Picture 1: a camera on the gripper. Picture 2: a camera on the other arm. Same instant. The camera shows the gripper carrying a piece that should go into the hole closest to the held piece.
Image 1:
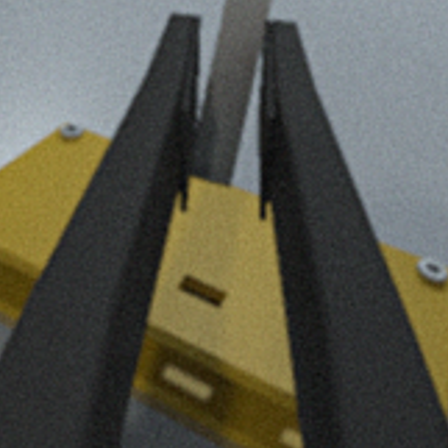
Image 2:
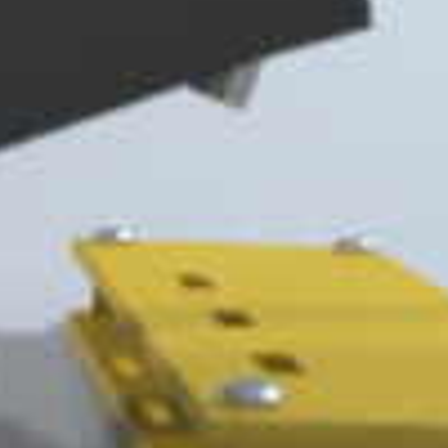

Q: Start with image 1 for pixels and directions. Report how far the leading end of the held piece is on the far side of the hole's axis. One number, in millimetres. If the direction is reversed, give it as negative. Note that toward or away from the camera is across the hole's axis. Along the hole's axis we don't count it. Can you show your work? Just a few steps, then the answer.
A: Image 1: tip at (208, 180), hole at (202, 290)
Image 2: tip at (215, 101), hole at (232, 319)
Let g be the gap along the axis, d the offset away from image 1's camera, and s the offset to the right in image 1
s ≈ -1.7 mm
In image 1 it looks 17.4 mm out along the axis: 0.77 g + 0.64 d = 17.4
In image 2 it looks -4.7 mm across the axis (right is positive): 0.85 d + 0.53 s = -4.7
Solving: g = 26.3 mm, d = -4.5 mm
So: -4.5
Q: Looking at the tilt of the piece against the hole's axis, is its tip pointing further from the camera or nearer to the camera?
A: nearer
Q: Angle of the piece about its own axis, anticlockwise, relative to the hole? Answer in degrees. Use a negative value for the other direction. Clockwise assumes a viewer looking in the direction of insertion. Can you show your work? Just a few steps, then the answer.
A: Across its tip, its midline runs from (186, 174) to (230, 185)
Matched to the hole, that would run from (187, 172) to (229, 188)
So it's rolled about 20° anticlockwise
So: 20
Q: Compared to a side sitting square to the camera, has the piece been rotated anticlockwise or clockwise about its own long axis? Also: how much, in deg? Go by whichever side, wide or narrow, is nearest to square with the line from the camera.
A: anticlockwise, 4°
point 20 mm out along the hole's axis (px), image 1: (215, 199)
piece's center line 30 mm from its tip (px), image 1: (244, 17)
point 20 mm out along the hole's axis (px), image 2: (248, 157)
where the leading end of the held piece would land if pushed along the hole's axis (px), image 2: (195, 317)
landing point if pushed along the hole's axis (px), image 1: (191, 305)
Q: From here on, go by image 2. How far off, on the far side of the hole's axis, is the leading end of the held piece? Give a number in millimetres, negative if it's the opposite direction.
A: -0.8
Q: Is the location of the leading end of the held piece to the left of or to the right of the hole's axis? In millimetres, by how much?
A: left, 4.7 mm
